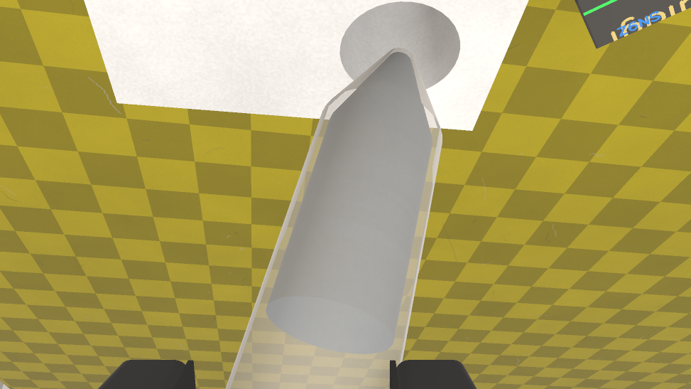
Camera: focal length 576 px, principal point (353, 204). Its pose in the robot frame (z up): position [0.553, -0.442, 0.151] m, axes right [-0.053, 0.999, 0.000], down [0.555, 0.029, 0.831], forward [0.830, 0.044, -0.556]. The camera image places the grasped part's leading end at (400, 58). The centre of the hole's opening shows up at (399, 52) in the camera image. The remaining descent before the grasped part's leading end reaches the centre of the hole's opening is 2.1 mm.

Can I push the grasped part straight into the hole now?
Not yet. Tilt the grasped part's tail end 13° right, pivoting on its tip. Then guide it straight in.

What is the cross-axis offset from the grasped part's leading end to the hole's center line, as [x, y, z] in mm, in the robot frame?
[0.0, 0.0, 0.0]

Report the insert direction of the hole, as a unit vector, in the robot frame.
[0.00, 0.00, -1.00]

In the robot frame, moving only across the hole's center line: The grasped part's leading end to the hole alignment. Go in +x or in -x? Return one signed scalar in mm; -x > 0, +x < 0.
0.0

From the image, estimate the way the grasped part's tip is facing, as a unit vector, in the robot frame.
[-0.01, 0.22, -0.98]

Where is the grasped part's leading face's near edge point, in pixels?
(399, 47)

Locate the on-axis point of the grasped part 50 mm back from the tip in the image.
(348, 256)

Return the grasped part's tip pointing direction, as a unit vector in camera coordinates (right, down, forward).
[0.22, -0.81, 0.55]

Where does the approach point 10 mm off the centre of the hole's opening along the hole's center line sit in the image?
(401, 85)

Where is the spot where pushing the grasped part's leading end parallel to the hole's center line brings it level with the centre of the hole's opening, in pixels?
(399, 52)

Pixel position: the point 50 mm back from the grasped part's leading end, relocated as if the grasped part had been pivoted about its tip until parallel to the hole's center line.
(413, 263)
